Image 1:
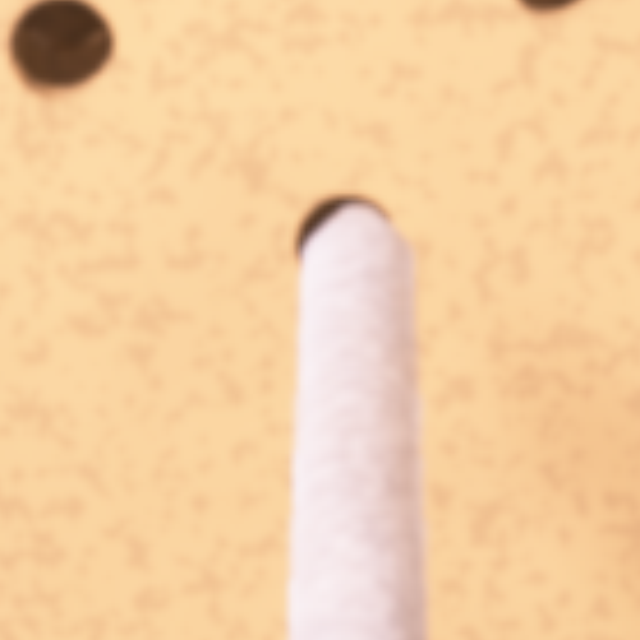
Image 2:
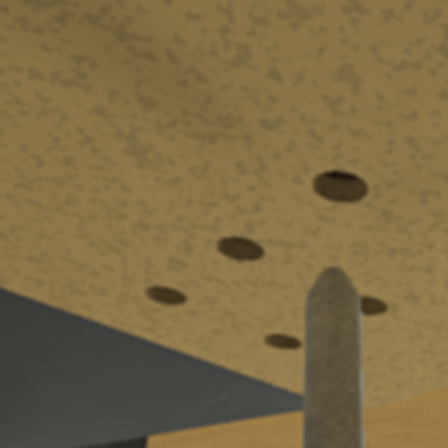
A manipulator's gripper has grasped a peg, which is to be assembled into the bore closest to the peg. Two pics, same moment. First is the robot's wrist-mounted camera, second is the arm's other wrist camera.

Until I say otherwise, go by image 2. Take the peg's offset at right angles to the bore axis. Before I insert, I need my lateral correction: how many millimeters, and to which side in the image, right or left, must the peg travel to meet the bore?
0.6 mm, left
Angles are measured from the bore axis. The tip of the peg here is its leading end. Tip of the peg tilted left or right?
Left
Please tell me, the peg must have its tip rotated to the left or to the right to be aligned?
To the right.
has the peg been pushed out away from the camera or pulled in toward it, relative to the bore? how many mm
pushed out away from the camera, 5.0 mm
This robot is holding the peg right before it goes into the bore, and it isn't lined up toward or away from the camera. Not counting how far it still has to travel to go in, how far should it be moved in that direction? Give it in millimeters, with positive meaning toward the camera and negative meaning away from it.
+5.0 mm
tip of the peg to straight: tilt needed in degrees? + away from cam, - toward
-15.9°
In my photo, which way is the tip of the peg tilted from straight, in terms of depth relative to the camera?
Away from the camera
